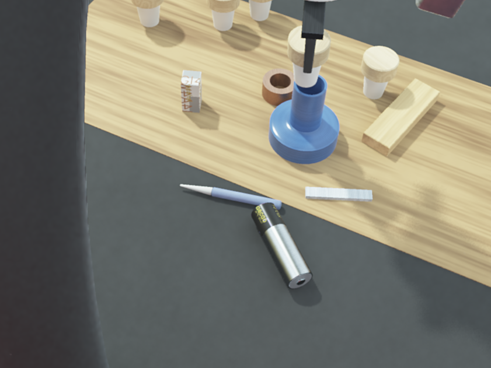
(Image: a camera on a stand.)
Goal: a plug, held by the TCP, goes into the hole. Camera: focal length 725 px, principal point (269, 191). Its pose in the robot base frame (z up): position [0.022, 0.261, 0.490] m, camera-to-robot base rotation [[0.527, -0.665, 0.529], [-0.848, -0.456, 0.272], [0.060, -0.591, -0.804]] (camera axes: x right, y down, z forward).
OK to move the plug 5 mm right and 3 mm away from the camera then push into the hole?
Yes. It's already straight, so go ahead.

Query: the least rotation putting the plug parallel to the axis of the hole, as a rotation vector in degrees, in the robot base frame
[1, 2, 0]

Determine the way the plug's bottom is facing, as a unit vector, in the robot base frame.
[0.04, -0.01, -1.00]

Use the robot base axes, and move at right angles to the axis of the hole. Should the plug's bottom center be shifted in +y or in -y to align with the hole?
-y

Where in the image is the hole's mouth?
(310, 84)

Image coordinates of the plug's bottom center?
(305, 78)

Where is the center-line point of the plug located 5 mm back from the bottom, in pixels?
(305, 74)

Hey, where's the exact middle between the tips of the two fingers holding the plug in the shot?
(308, 56)

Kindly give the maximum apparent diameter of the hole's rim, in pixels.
29 px

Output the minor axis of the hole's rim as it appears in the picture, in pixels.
21 px

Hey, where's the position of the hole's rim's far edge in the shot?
(311, 74)

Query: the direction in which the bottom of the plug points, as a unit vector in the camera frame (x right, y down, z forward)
[-0.03, 0.57, 0.82]

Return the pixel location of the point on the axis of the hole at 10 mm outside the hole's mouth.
(311, 75)

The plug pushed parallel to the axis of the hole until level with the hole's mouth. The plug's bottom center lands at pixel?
(304, 85)

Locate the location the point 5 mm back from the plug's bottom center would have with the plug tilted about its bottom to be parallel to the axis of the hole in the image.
(306, 74)

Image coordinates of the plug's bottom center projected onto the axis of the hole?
(311, 77)
